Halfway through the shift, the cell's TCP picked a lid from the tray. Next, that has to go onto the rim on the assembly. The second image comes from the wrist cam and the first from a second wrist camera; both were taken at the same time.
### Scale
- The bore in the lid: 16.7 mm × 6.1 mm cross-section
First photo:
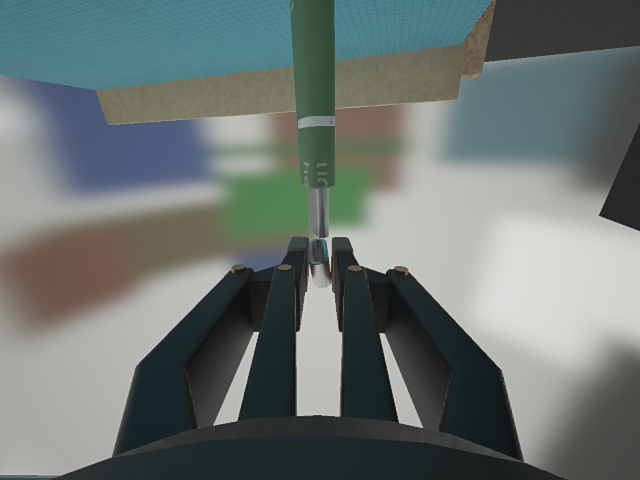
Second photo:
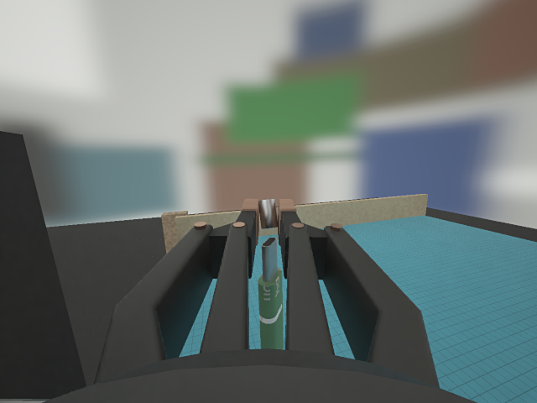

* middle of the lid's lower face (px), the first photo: (317, 250)
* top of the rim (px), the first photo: (318, 232)
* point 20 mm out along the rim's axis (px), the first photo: (320, 268)
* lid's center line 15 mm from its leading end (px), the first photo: (321, 271)
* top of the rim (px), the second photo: (269, 241)
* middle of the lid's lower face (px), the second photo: (270, 227)
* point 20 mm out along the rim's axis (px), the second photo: (268, 209)
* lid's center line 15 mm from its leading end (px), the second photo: (267, 202)
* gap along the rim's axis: 9.4 mm
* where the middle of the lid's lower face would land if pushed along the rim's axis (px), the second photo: (270, 241)
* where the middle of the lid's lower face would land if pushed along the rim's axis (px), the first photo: (317, 232)

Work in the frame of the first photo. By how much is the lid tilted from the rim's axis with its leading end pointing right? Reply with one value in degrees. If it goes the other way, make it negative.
-6

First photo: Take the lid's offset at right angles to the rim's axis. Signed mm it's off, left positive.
0.9 mm

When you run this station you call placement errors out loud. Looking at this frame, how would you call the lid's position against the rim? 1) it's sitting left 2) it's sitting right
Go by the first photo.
1

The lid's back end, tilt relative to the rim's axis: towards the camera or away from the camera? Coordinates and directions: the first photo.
away

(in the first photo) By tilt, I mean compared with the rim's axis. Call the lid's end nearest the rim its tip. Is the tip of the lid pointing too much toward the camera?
Yes

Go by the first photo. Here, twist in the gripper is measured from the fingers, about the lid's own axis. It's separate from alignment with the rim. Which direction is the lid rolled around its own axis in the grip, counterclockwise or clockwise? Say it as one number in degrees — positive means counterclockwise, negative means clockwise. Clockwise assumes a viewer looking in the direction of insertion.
-4

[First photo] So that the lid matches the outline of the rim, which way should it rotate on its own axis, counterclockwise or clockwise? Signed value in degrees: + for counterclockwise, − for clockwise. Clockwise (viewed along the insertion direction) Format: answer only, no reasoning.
-19

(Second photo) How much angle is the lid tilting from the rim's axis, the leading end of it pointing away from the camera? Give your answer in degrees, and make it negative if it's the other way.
-14
